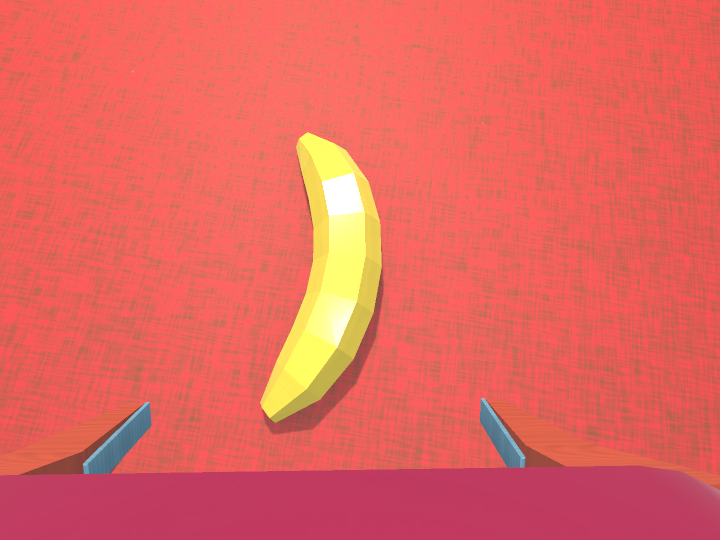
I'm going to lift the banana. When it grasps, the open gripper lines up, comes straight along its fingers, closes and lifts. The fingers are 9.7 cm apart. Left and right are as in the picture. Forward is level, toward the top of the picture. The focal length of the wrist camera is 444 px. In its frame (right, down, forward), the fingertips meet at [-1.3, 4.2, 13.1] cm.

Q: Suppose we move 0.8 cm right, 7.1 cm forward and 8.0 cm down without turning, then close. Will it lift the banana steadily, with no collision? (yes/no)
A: yes
